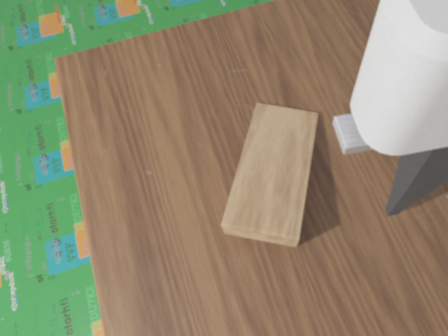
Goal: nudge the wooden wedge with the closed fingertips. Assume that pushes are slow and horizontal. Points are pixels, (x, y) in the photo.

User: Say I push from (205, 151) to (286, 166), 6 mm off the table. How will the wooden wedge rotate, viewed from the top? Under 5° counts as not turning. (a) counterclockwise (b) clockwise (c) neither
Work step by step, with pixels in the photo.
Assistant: In the photo, it goes mostly right.
The center of mass is at (271, 183).
The push's line passes above the center of mass.
Pushing right, above the center of mass, turns it clockwise.
Answer: b
